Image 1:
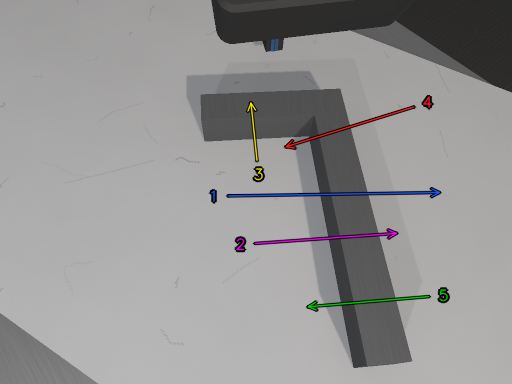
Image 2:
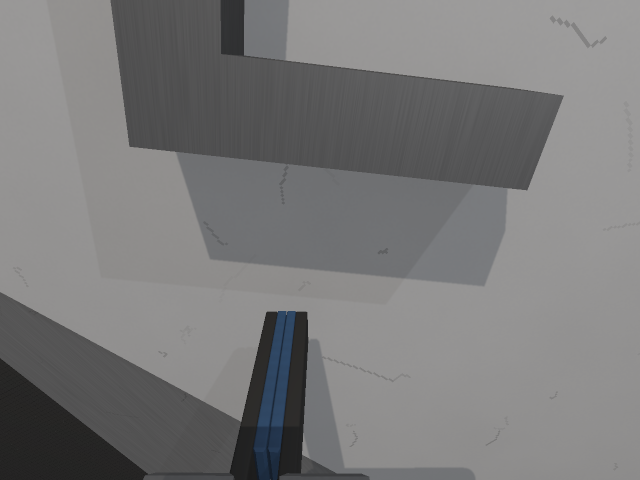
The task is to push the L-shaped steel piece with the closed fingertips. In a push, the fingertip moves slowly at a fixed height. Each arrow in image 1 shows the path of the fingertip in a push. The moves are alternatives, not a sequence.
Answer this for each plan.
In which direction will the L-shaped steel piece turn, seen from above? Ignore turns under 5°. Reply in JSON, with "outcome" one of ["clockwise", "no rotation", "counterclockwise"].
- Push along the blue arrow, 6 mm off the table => {"outcome": "counterclockwise"}
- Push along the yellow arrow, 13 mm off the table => {"outcome": "clockwise"}
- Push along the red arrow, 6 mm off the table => {"outcome": "counterclockwise"}
